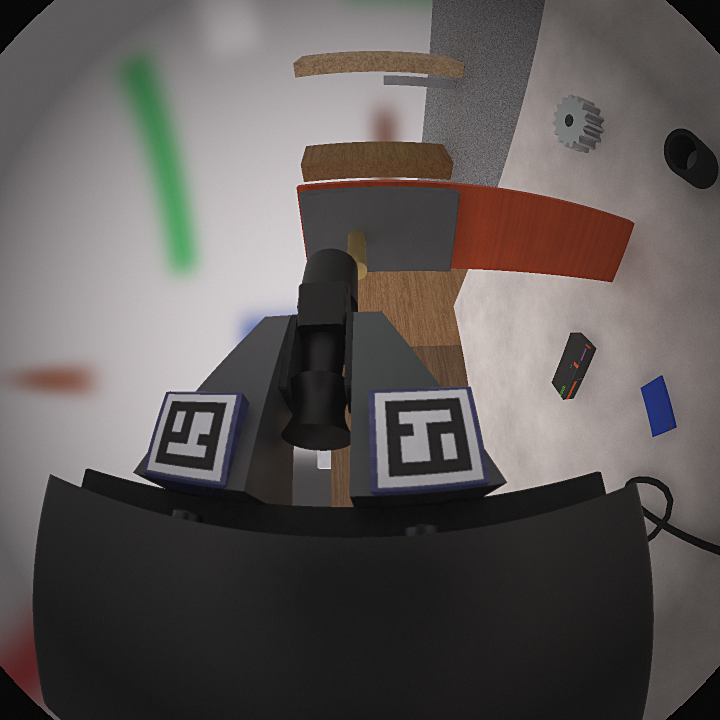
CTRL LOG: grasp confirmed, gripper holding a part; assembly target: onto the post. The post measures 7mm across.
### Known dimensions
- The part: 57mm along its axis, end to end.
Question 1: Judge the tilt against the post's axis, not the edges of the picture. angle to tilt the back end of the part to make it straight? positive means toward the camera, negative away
+7°
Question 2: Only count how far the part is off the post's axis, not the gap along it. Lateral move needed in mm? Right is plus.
8.2 mm
